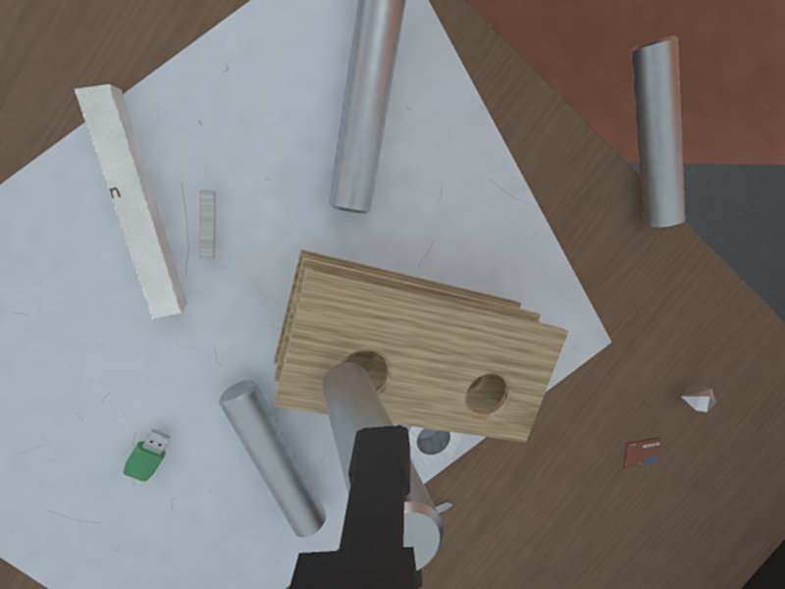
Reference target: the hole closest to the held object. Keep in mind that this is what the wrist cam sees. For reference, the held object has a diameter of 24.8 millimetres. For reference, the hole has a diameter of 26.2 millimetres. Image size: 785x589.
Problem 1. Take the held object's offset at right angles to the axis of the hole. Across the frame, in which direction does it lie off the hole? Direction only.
left
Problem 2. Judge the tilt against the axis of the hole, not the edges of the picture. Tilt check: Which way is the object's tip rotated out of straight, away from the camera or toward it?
The tip is rotated 3° away from the camera.
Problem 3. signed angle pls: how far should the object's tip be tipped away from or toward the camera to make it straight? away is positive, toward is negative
-3°
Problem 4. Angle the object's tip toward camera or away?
toward
